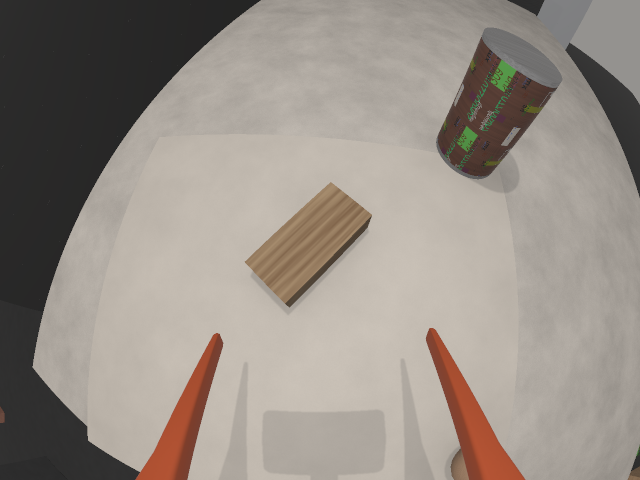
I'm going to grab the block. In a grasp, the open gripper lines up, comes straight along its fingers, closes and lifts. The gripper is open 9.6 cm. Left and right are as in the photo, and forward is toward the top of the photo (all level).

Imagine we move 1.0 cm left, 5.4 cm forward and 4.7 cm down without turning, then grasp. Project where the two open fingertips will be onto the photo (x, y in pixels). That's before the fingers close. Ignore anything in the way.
[239, 258] and [380, 254]

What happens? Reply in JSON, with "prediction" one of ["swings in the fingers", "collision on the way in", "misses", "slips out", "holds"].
{"prediction": "holds"}

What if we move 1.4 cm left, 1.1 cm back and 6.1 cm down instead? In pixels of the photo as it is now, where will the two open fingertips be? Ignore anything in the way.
[233, 353] and [374, 353]

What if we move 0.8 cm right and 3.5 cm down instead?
[255, 339] and [418, 334]

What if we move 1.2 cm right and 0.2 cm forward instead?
[246, 336] and [449, 326]

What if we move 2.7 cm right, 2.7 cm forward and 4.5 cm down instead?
[290, 297] and [436, 291]

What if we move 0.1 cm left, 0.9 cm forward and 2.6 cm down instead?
[237, 322] and [407, 318]

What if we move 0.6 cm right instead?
[233, 339] and [439, 332]
